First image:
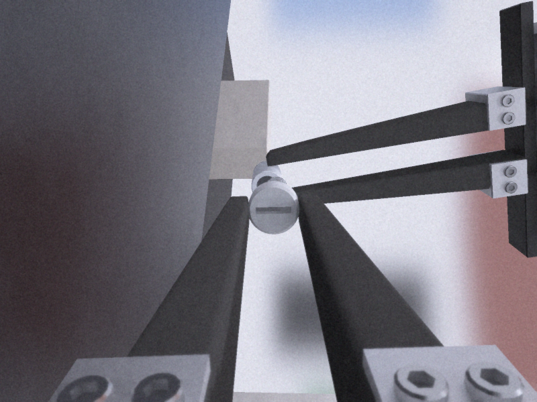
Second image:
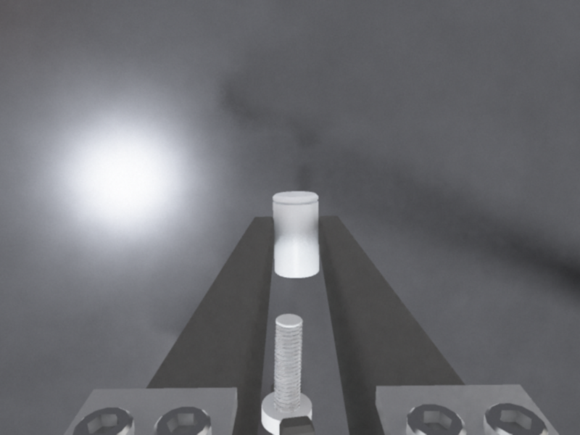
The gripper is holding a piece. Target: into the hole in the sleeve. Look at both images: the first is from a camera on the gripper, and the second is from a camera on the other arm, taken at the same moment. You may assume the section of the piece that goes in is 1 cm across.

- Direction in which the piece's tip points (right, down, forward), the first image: [0.05, -0.24, 0.97]
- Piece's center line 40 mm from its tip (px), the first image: (273, 208)
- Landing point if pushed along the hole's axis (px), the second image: (288, 275)
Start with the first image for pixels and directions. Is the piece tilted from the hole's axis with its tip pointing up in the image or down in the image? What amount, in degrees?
Down, 2°
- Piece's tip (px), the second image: (289, 319)
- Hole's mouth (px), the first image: (267, 186)
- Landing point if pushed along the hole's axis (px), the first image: (275, 178)
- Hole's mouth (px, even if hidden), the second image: (296, 271)
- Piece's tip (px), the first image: (276, 186)
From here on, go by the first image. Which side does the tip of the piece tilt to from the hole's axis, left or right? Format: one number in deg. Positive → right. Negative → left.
3
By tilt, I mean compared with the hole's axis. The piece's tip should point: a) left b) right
a
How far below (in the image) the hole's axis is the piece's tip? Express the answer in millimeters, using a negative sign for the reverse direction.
-4.1
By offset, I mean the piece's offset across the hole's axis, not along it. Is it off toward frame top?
Yes
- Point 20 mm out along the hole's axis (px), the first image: (267, 197)
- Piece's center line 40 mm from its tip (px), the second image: (286, 415)
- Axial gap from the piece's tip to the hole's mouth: 16.6 mm
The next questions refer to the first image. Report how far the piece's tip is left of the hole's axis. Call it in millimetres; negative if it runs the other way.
-4.2
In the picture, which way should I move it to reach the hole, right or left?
left
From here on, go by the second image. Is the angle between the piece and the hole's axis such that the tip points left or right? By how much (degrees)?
Right, 3°
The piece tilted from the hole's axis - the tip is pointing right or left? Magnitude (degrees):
Right, 3°
